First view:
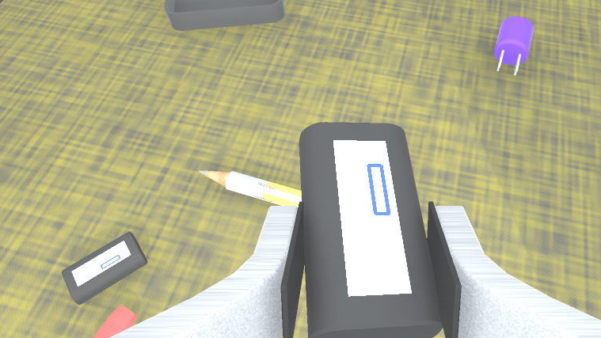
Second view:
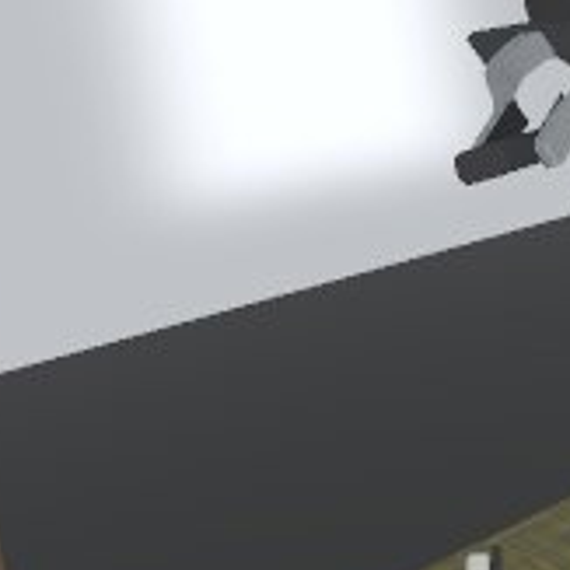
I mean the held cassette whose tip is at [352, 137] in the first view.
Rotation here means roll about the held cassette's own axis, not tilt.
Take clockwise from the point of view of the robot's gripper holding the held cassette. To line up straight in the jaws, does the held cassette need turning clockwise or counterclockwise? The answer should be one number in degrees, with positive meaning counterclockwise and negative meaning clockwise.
9.5
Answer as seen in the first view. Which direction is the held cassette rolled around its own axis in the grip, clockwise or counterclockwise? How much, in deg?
Clockwise, 9.5°
